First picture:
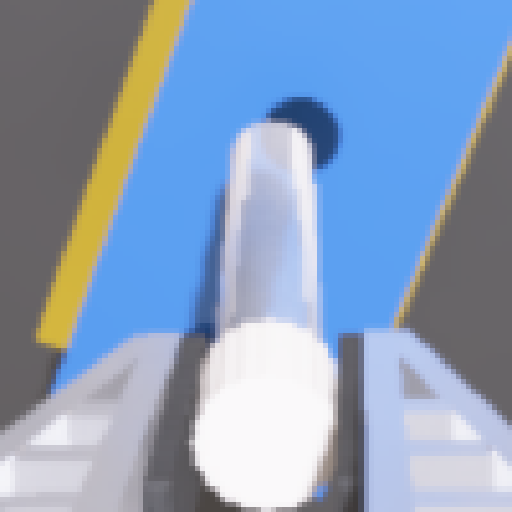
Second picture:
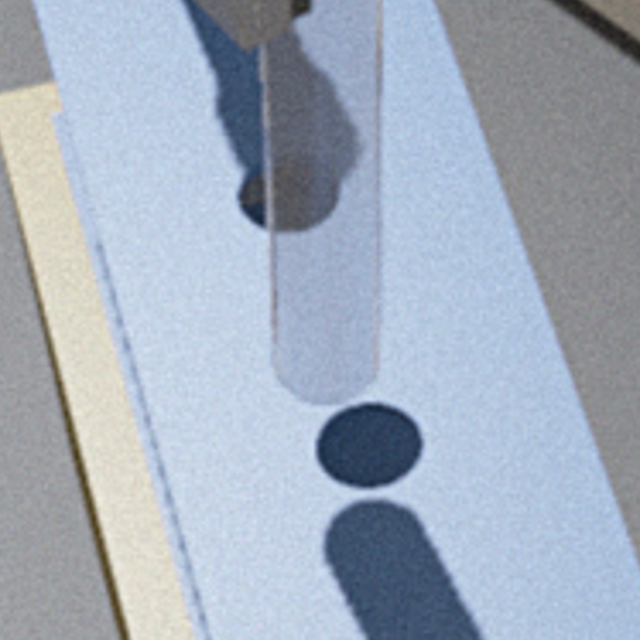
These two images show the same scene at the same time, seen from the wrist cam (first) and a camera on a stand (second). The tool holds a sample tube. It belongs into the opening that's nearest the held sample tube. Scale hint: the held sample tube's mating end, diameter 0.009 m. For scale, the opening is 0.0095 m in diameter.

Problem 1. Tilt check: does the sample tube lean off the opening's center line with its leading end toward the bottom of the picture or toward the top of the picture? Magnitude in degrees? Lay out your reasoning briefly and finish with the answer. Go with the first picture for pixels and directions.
Leading end at (271, 157)
50 mm back along its center line: (269, 329)
If it were straight, that would be at (247, 293)
The difference has a component of 36.1 px toward the bottom of the picture
At about 11.02 px/mm, that's 36.1 / 11.02 = 3.3 mm
Its tail end leans asin(3.3 / 50) = 4° that way, so its leading end points toward the top of the picture
Answer: up, 4°
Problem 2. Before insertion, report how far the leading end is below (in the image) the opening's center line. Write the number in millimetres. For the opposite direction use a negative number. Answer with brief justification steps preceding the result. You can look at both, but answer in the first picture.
Leading end at (271, 157), opening at (300, 136)
Gap along the axis ≈ 13.5 mm
Pushed straight in, it lands at (276, 131)
Its miss has a component of 5.4 px toward the top of the picture
Scale that way ≈ 8.22 px/mm
Offset = 5.4 / 8.22 = 0.7 mm
Answer: -0.7
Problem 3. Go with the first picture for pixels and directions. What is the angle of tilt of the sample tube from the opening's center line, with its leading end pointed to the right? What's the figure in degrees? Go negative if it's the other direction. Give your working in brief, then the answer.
Leading end at (271, 157)
50 mm back along its center line: (269, 329)
If it were straight, that would be at (247, 293)
The difference has a component of 20.4 px to the right
At about 11.58 px/mm, that's 20.4 / 11.58 = 1.8 mm
Its tail end leans asin(1.8 / 50) = 2° that way, so its leading end points to the left
Answer: -2
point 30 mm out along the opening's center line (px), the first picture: (292, 201)
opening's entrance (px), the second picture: (369, 445)
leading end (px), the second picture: (326, 366)
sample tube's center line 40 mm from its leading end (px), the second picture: (322, 69)
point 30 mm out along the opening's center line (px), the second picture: (344, 234)
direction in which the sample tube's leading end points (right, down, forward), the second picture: [-0.12, 0.58, 0.80]
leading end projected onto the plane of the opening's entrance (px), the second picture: (338, 457)
